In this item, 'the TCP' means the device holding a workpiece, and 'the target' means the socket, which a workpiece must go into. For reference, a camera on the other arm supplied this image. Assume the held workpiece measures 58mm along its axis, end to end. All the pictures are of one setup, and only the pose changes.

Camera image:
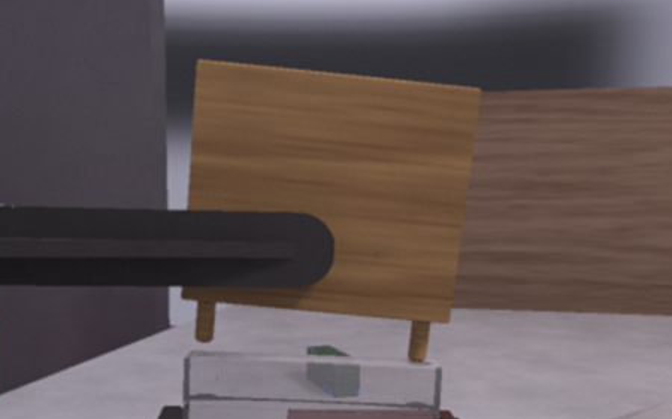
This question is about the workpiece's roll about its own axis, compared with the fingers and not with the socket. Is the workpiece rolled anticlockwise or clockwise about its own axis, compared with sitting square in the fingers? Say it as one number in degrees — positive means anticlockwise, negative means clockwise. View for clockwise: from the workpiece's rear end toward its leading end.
0
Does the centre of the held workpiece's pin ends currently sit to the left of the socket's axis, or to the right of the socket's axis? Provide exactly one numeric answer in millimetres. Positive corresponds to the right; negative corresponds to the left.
-0.5
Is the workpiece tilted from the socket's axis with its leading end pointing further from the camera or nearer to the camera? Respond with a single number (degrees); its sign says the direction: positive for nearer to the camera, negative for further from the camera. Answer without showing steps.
-4
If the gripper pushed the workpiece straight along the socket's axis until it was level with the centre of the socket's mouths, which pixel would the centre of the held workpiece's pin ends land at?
(310, 358)

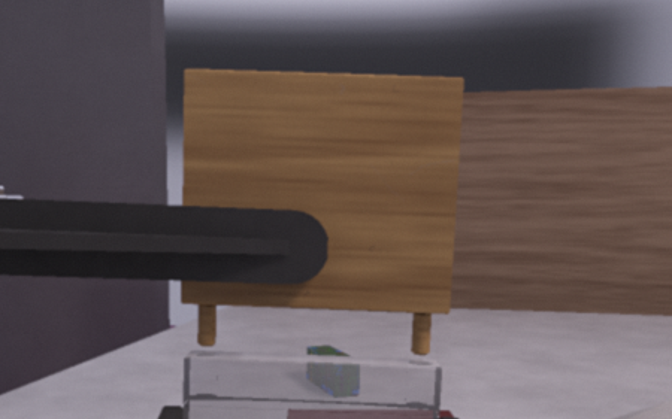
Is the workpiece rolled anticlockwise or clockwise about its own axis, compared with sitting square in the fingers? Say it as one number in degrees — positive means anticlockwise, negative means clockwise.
0
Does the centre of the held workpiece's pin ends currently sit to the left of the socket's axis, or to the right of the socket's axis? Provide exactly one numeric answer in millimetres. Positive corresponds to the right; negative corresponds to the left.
0.0
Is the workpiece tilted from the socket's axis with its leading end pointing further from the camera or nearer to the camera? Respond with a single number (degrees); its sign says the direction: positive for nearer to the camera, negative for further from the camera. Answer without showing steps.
0
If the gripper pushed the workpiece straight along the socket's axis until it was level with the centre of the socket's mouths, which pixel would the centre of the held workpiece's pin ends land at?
(312, 358)

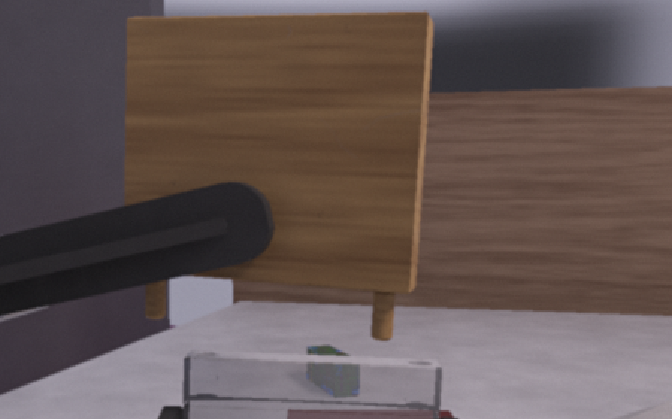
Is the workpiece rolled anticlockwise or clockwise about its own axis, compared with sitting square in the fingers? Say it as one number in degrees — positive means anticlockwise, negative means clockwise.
-1
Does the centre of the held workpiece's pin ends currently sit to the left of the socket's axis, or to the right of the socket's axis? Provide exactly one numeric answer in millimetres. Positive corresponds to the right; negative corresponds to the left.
-10.4
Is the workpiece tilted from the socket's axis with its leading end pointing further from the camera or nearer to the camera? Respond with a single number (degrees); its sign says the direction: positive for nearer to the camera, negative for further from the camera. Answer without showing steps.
-1
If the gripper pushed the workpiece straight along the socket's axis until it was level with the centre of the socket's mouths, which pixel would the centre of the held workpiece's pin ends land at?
(262, 372)

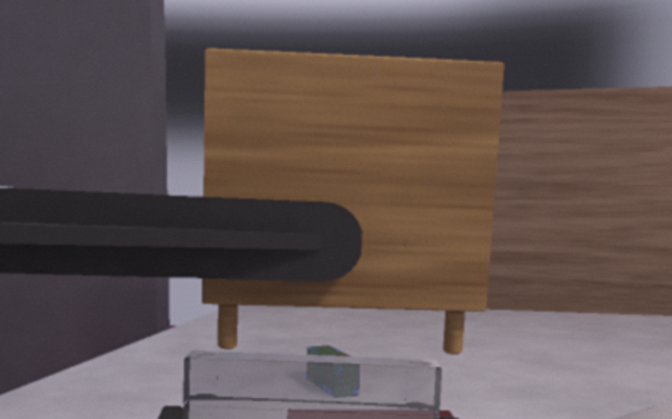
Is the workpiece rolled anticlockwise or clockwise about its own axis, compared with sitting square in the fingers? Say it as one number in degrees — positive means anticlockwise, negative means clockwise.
0
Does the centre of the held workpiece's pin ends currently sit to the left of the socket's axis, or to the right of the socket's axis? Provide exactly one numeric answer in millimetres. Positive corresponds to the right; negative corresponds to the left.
5.9
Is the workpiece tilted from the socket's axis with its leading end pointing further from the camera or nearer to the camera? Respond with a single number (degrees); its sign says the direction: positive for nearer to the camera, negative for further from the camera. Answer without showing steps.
-1
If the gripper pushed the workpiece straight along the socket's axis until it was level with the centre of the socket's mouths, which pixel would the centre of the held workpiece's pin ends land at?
(340, 368)

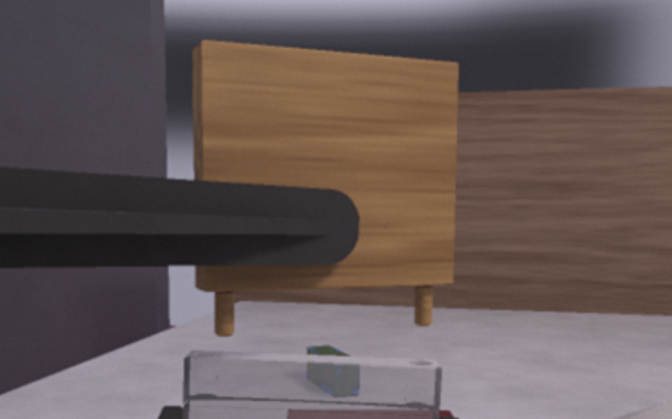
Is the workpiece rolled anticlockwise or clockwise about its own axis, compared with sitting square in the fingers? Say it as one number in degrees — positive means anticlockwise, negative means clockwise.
-11
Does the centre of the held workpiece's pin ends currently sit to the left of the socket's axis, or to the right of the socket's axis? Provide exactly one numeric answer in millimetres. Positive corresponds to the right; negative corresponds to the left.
3.2
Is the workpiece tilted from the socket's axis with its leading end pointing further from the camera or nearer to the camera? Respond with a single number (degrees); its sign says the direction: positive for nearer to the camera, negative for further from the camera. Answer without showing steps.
1
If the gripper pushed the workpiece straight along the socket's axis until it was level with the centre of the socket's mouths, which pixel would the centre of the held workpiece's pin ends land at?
(327, 359)
